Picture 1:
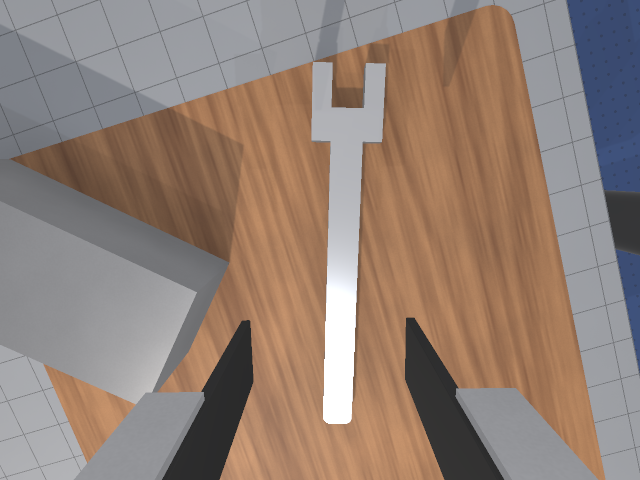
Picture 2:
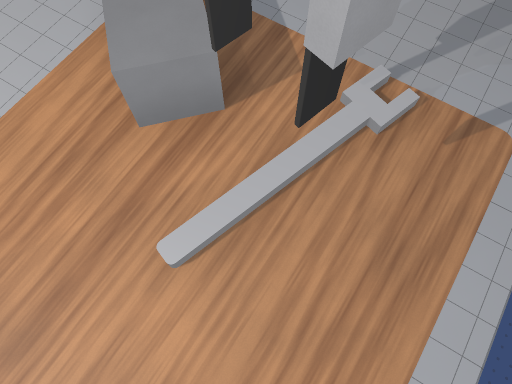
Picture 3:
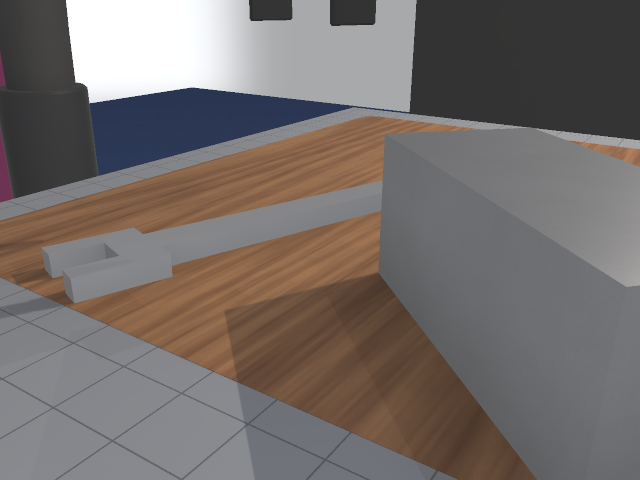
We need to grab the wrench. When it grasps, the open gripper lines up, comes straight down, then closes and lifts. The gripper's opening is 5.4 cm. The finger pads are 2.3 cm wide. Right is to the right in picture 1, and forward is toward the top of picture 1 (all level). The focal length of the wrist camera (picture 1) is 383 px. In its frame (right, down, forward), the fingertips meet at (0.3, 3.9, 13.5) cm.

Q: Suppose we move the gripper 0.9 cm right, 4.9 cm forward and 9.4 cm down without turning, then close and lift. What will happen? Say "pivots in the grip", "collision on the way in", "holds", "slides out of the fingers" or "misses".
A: holds

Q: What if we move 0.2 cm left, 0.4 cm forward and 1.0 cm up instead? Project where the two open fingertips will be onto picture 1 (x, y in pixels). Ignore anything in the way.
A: (238, 352) and (404, 349)

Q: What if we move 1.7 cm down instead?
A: (260, 332) and (395, 329)

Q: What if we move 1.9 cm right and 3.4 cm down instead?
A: (308, 316) and (431, 314)

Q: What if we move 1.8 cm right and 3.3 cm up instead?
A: (297, 405) and (498, 403)

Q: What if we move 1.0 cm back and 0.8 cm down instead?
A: (257, 365) and (399, 363)

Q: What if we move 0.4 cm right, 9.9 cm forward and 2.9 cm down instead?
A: (270, 76) and (410, 72)

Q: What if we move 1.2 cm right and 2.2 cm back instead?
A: (287, 408) and (435, 406)
